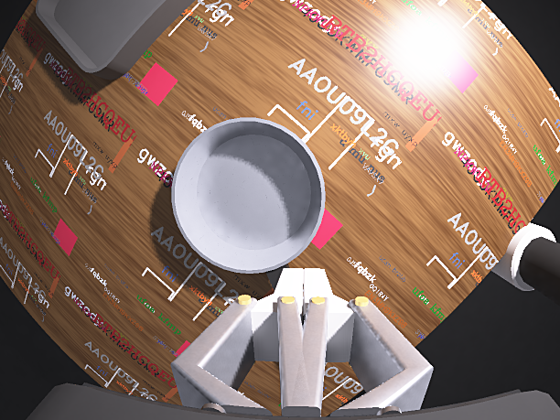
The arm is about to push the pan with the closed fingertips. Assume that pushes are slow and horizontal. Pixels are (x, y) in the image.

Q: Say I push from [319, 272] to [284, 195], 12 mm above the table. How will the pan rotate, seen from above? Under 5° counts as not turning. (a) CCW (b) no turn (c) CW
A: a
